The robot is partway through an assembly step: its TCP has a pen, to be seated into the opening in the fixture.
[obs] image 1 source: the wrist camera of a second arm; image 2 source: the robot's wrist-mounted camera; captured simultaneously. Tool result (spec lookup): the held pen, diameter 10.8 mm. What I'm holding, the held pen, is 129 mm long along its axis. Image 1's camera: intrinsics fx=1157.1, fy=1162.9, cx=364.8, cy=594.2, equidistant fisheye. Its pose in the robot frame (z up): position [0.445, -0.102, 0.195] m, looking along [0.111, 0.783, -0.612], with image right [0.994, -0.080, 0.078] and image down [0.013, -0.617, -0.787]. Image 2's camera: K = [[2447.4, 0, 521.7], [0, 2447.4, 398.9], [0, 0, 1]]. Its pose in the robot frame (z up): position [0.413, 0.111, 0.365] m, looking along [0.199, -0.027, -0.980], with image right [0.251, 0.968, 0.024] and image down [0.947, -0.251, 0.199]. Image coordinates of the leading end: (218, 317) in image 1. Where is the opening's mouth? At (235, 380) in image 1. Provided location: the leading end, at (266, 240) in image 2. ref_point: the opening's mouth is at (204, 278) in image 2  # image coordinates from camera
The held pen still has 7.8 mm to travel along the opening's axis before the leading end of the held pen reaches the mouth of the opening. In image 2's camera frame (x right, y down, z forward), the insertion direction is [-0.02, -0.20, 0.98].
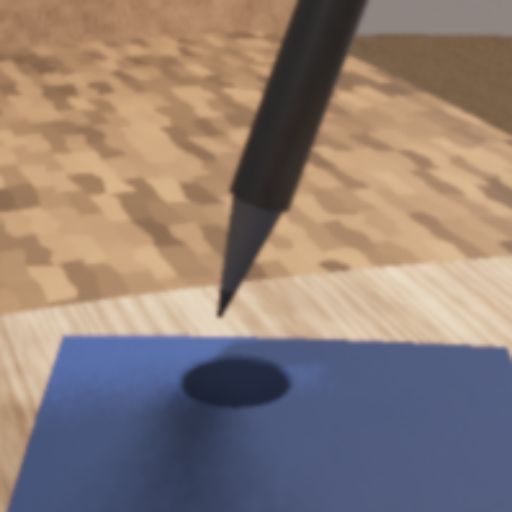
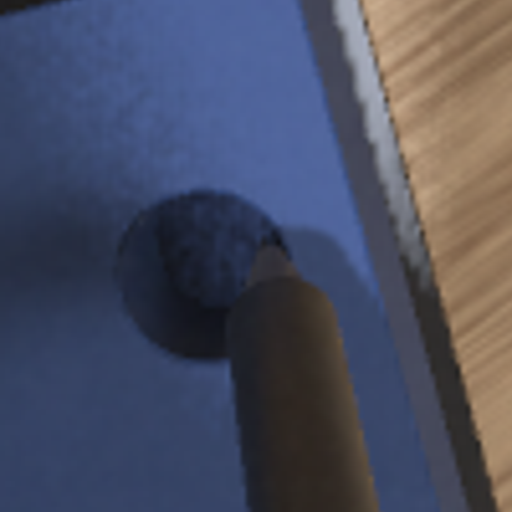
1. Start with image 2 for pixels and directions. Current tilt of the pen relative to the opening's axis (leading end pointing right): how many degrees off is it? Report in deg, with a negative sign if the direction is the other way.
-8

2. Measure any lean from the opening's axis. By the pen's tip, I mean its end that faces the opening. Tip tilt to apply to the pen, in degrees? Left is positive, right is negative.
-8°

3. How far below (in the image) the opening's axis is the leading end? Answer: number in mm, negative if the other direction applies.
-5.2

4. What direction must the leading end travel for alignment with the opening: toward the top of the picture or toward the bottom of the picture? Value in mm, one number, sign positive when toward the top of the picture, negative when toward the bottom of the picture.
-5.2

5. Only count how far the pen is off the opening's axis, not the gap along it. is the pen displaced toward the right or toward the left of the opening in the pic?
toward the right

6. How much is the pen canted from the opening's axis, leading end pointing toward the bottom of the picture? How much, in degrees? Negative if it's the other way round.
-15
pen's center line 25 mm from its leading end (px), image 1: (264, 184)
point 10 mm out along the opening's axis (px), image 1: (236, 326)
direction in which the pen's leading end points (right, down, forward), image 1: [-0.35, 0.79, 0.50]
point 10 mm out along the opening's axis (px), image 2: (194, 292)
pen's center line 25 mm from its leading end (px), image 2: (284, 340)
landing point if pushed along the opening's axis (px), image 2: (272, 230)
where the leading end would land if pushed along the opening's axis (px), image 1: (218, 357)
